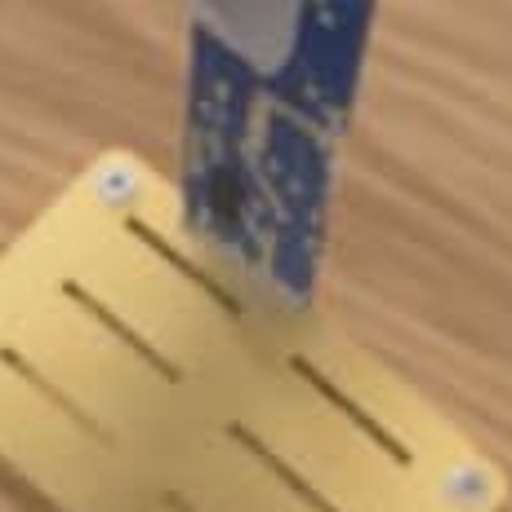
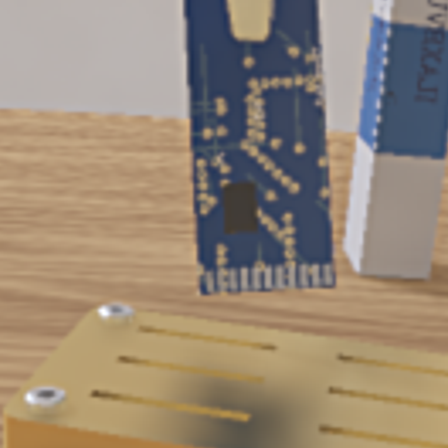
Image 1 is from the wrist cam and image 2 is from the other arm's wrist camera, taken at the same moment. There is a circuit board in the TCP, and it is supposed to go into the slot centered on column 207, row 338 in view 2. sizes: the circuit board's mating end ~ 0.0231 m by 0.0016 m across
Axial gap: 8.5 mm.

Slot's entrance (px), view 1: [183, 265]
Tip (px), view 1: [243, 268]
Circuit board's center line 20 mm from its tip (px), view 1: [255, 175]
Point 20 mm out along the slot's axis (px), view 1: [177, 220]
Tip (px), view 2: [267, 291]
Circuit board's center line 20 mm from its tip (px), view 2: [260, 172]
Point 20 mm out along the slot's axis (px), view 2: [216, 224]
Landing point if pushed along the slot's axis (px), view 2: [262, 338]
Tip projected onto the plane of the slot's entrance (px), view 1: [242, 285]
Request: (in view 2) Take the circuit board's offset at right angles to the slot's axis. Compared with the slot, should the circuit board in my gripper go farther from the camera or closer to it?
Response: It should go closer to the camera.
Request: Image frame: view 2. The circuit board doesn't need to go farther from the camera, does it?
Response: No, it doesn't.
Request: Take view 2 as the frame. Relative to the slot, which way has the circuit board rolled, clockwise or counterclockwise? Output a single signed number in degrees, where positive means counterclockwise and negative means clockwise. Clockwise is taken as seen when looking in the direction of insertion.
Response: 0
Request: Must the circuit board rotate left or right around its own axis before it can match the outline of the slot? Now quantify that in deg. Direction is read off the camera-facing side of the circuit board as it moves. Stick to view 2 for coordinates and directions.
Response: 0°
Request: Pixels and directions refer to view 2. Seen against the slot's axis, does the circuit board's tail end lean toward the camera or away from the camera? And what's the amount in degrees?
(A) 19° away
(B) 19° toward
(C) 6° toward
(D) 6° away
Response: A
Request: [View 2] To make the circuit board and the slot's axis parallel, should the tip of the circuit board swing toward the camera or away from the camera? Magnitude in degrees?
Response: Away, 19°
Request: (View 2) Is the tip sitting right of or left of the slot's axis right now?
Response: Right
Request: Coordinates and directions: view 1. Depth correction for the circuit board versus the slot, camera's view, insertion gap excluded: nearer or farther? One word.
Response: farther
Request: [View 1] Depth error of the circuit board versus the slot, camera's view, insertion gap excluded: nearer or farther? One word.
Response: nearer
